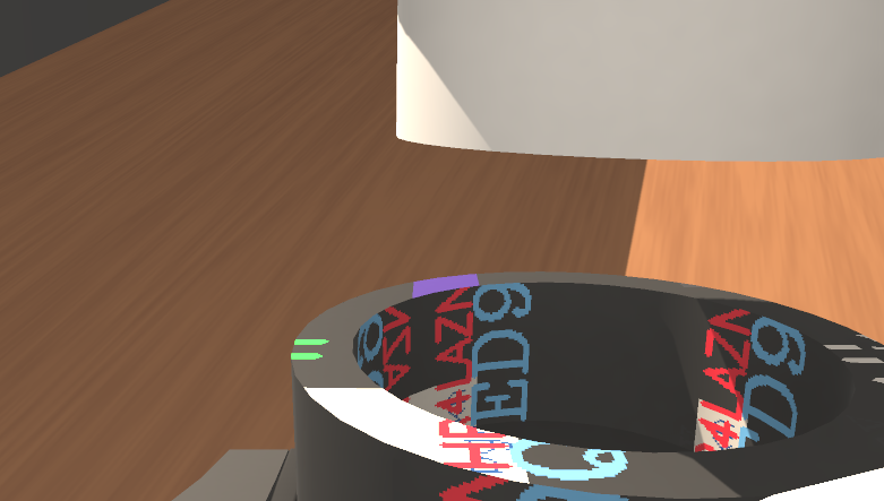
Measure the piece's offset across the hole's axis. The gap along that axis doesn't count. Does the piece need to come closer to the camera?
Yes.
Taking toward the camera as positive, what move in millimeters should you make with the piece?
3 mm
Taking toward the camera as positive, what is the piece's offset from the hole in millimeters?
-3 mm
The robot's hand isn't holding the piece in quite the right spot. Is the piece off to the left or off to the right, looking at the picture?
It's off to the right.
